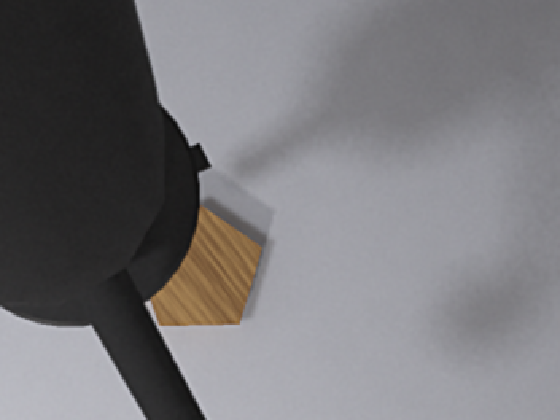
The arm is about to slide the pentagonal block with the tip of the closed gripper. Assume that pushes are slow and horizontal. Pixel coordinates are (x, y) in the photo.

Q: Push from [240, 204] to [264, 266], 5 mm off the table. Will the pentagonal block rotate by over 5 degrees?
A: Yes.

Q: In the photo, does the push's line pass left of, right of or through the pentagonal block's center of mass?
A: Right of it

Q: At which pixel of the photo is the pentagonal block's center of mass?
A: [197, 269]
